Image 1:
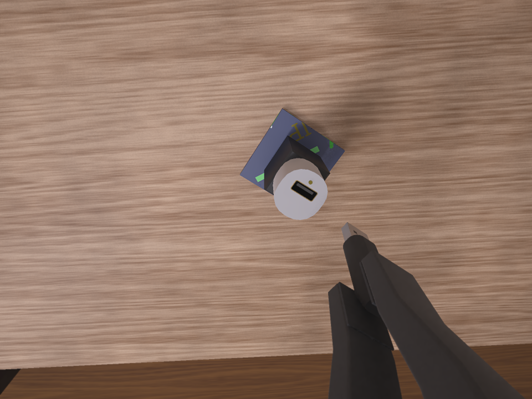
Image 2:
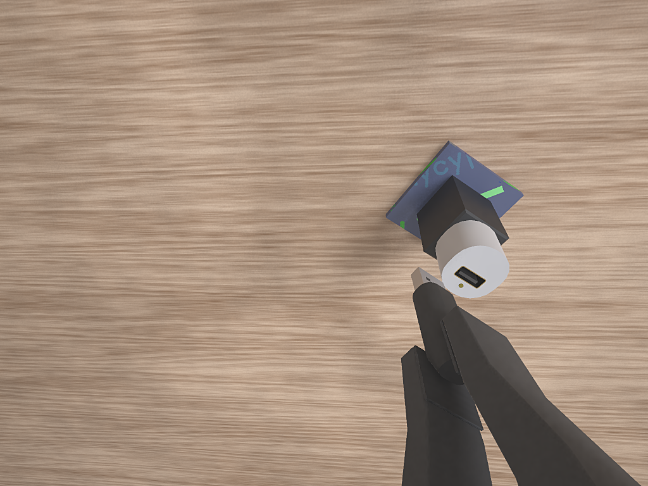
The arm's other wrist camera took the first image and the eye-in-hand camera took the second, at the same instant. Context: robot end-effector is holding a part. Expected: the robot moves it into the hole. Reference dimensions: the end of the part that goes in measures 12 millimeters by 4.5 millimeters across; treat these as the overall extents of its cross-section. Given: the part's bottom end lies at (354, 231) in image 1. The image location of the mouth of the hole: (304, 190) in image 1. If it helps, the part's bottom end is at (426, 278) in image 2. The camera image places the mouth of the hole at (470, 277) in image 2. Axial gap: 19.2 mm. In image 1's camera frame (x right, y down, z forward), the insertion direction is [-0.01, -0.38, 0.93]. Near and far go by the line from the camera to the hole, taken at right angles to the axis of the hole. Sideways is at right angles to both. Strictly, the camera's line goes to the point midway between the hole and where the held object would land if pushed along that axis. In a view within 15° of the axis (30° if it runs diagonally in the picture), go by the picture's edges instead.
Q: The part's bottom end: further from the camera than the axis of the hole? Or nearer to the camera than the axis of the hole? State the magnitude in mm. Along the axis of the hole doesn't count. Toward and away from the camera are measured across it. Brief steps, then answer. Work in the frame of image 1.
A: Image 1: tip at (354, 231), hole at (304, 190)
Image 2: tip at (426, 278), hole at (470, 277)
Let g be the gap along the axis, d the offset away from image 1's camera, and s the offset to the right in image 1
s ≈ 13.9 mm
In image 1 it looks 24.7 mm out along the axis: 0.37 g + 0.92 d - 0.1 s = 24.7
In image 2 it looks -3.4 mm out along the axis: 0.63 g - 0.77 d + 0.03 s = -3.4
Solving: g = 19.2 mm, d = 20.6 mm
=> 20.6 mm further

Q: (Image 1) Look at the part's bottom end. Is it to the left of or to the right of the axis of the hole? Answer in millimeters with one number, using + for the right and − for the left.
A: +13.9

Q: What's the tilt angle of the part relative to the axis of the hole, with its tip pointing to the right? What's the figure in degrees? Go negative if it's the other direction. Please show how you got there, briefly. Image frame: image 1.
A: Tip at (354, 231)
10 mm back along its center line: (358, 244)
If it were straight, that would be at (359, 242)
The difference has a component of 2.1 px to the left
At about 2.36 px/mm, that's 2.1 / 2.36 = 0.9 mm
Its back end leans asin(0.9 / 10) = 5° that way, so its tip points to the right
=> +5

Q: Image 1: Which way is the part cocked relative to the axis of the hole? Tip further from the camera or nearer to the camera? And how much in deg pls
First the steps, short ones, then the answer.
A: If it were straight, the part would be seen about 31° from end-on
It's seen about 35° from end-on
Its back end leans 35 - 31 = 4° further from the camera, so its tip points nearer to the camera
=> 4° nearer

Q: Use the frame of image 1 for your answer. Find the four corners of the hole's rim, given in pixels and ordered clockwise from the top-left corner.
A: (296, 180), (317, 193), (311, 201), (290, 188)

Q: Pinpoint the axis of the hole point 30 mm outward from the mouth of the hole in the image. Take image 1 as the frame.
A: (312, 216)

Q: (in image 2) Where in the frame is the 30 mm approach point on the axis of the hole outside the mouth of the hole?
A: (486, 328)

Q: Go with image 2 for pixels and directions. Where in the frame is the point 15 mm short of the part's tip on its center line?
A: (434, 302)

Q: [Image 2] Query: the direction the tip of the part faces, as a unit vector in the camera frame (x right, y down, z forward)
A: [0.05, -0.46, 0.88]

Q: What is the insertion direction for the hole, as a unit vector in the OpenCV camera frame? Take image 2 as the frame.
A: [0.10, -0.54, 0.83]

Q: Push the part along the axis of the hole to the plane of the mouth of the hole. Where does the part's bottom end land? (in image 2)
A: (421, 249)

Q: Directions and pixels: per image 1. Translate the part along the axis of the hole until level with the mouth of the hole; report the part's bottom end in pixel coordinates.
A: (344, 214)
